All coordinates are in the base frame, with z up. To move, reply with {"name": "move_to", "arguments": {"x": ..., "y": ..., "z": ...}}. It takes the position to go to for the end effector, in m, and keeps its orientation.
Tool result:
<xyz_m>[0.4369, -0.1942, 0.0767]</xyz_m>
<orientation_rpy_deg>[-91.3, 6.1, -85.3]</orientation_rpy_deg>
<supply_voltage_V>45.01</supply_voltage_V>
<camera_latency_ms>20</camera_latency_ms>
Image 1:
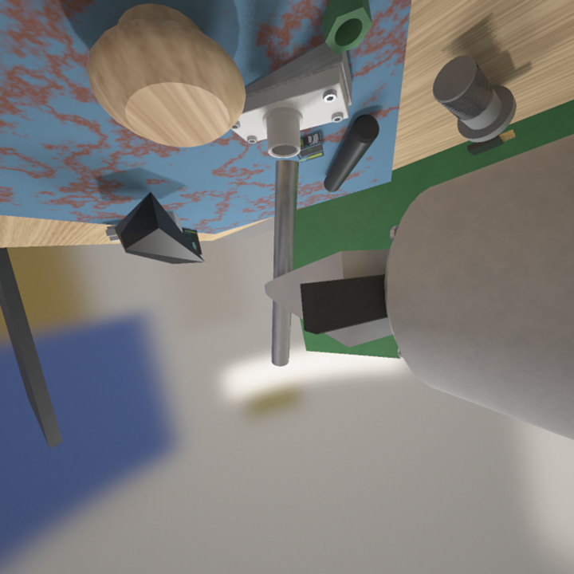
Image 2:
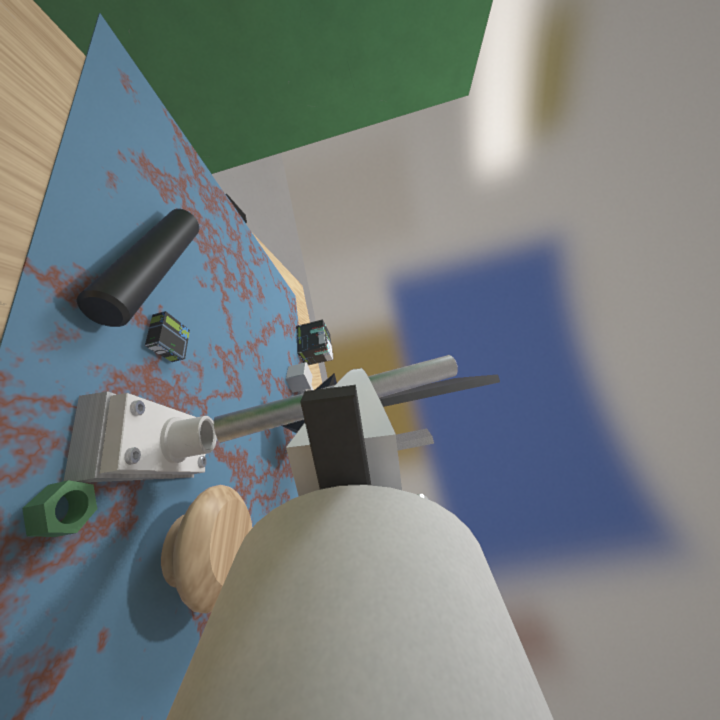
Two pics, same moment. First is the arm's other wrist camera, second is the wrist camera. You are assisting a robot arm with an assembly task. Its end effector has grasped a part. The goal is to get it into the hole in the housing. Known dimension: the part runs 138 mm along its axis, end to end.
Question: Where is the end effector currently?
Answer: [0.4369, -0.1942, 0.0767]
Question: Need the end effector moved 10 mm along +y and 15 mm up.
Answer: {"name": "move_to", "arguments": {"x": 0.4369, "y": -0.1842, "z": 0.0917}}
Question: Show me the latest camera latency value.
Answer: 20 ms
